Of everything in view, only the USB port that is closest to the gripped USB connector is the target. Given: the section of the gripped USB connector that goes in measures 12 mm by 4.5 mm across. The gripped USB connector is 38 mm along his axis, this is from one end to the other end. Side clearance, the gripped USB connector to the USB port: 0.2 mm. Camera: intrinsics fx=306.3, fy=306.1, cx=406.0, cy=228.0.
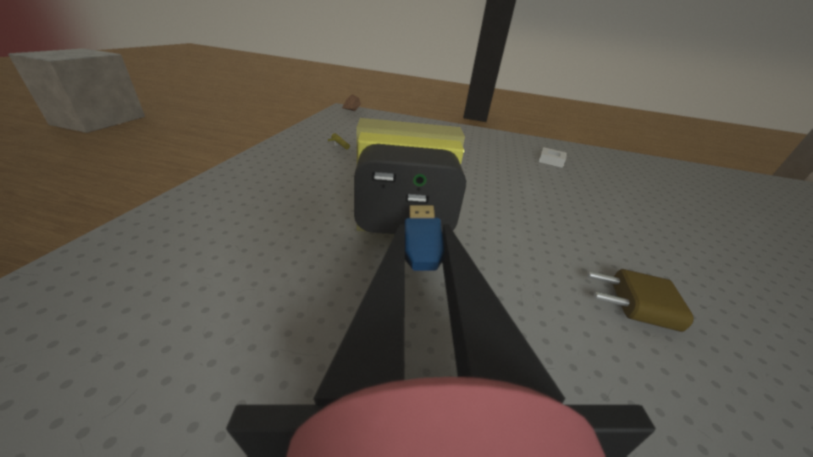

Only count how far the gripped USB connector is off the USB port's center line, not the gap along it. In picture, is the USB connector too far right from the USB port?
Yes
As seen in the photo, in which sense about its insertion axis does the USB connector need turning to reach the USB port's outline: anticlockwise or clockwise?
clockwise
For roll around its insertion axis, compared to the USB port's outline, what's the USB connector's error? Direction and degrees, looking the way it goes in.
Counterclockwise 6°
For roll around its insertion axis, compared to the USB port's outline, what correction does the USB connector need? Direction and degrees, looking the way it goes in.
Clockwise 6°
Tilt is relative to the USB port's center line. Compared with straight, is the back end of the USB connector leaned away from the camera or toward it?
Away from the camera
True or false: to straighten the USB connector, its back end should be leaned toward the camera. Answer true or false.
true
